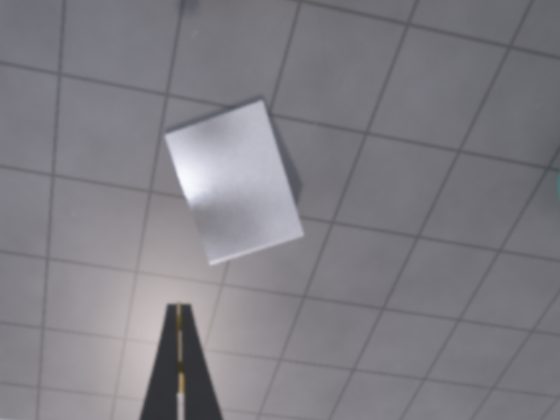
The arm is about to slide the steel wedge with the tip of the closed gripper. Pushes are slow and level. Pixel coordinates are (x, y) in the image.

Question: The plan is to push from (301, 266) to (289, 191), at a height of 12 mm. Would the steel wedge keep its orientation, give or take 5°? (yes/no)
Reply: no
